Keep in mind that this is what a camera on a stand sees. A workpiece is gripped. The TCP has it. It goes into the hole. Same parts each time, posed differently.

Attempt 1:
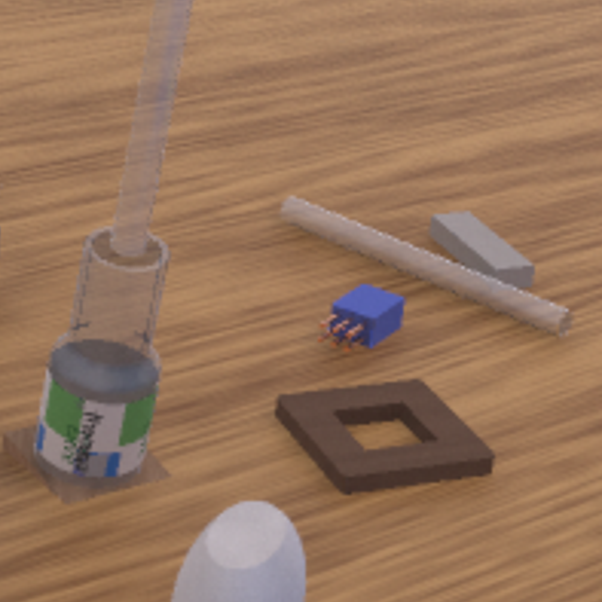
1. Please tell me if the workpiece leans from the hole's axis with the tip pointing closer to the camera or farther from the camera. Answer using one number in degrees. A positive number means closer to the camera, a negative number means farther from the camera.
0.0
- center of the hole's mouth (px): (127, 248)
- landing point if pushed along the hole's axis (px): (127, 248)

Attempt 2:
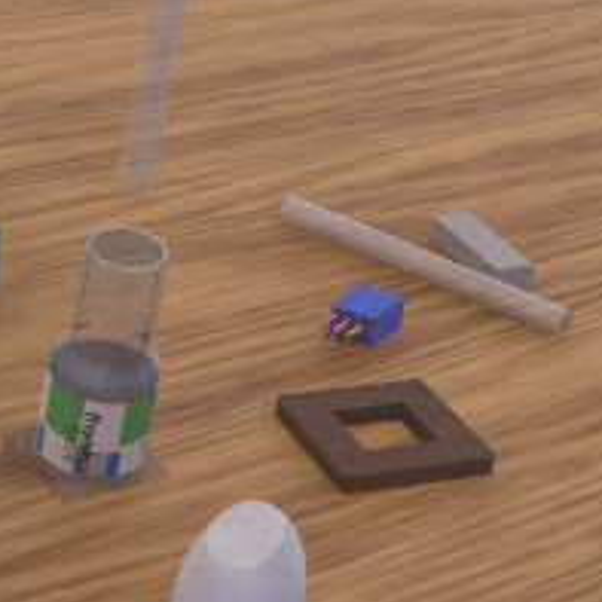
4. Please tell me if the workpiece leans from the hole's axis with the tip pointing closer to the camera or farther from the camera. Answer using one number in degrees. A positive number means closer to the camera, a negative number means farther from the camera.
-0.4
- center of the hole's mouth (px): (127, 248)
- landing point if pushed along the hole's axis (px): (122, 245)

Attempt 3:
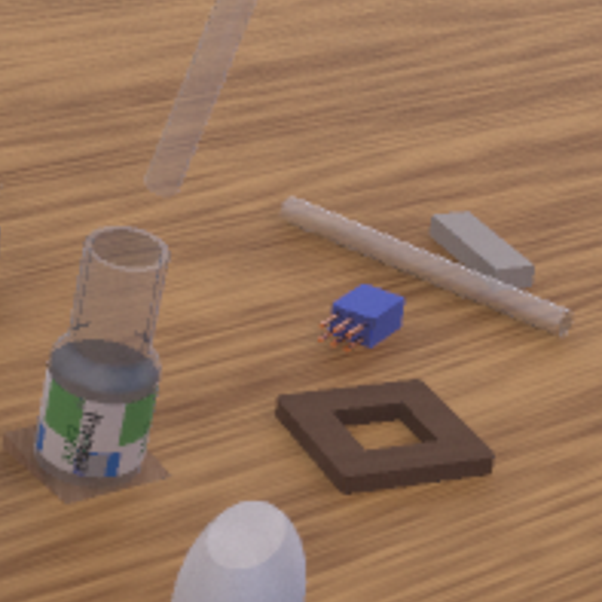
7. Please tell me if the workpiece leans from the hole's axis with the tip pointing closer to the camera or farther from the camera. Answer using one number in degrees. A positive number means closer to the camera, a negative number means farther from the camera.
-12.8
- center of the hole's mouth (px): (127, 248)
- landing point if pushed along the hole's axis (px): (149, 248)

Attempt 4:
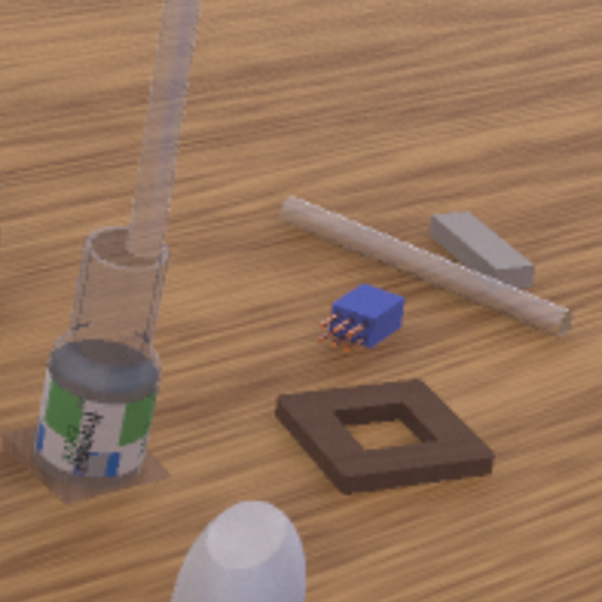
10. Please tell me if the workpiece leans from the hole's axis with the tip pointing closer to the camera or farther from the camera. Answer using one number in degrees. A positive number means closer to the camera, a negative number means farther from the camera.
2.3
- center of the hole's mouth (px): (127, 248)
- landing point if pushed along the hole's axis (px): (142, 257)

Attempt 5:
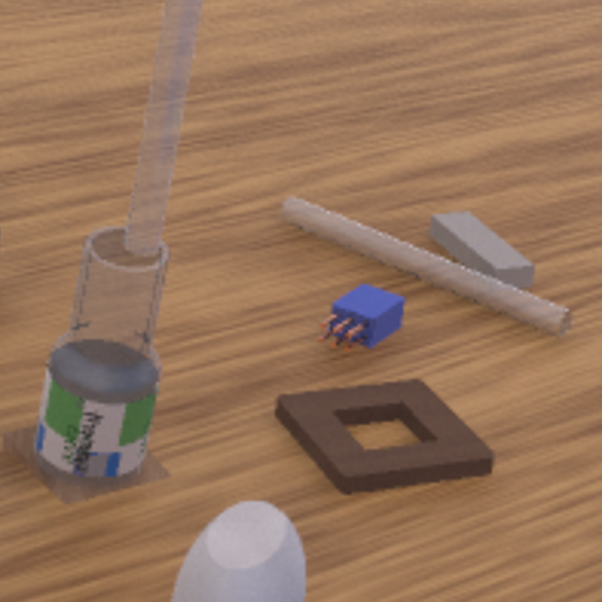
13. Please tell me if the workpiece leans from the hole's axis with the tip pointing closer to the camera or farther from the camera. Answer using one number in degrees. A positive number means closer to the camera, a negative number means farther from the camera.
1.4
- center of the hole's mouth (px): (127, 248)
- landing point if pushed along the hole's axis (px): (140, 247)

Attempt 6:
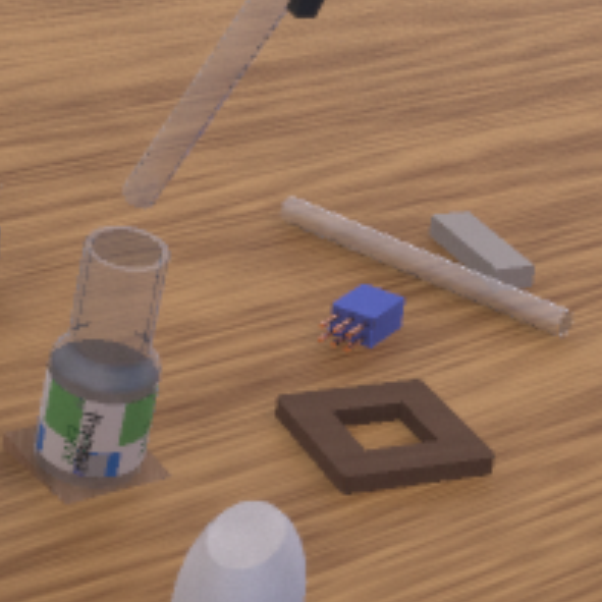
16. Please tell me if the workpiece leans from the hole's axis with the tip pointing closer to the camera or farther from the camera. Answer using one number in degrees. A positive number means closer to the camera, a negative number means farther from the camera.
-24.2
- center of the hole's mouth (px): (127, 248)
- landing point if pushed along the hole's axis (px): (130, 239)

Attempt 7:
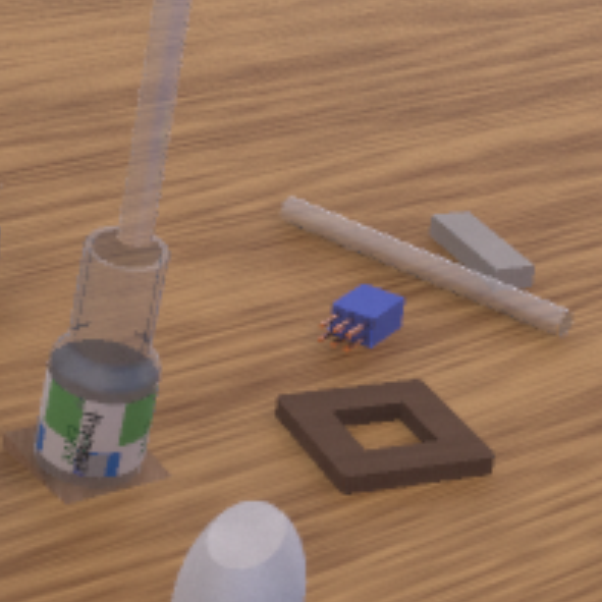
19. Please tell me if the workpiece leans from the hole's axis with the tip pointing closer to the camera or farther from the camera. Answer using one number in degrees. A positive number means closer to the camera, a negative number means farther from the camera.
2.9
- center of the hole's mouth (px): (127, 248)
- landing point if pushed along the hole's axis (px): (131, 254)

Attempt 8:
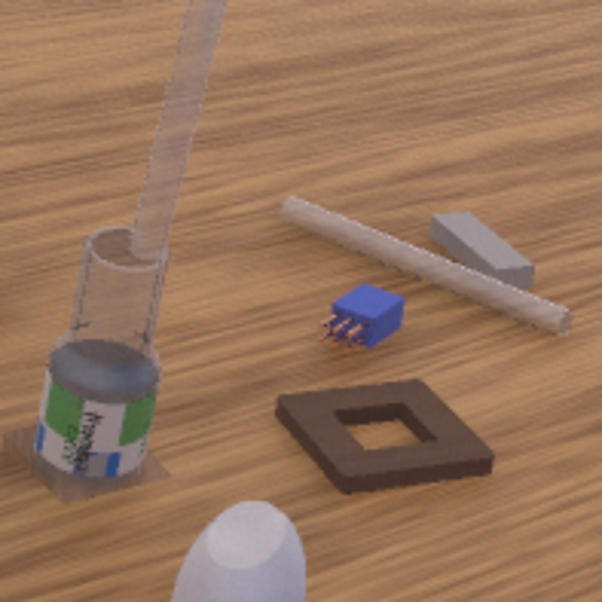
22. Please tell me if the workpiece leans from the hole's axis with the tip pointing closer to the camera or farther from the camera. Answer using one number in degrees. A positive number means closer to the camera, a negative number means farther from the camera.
-5.3
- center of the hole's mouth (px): (127, 248)
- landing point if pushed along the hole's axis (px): (145, 250)
